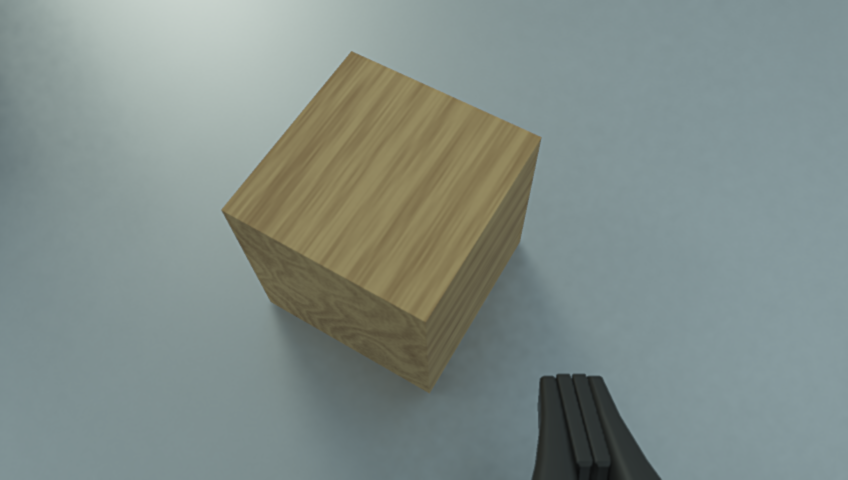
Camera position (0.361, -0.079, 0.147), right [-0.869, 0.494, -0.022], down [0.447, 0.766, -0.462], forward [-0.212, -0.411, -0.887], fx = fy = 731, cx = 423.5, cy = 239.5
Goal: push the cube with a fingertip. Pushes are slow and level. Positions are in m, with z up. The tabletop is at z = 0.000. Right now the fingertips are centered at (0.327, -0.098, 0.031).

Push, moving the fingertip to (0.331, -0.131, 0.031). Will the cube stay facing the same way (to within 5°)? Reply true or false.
true

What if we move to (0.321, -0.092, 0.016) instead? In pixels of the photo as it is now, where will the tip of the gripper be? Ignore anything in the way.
(603, 422)

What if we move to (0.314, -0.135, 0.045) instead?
(518, 139)

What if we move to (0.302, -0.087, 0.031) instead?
(734, 368)

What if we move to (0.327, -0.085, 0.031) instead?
(618, 461)

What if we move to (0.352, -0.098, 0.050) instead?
(432, 442)

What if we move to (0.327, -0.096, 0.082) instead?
(657, 253)

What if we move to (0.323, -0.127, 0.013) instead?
(485, 278)

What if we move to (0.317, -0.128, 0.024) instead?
(513, 238)
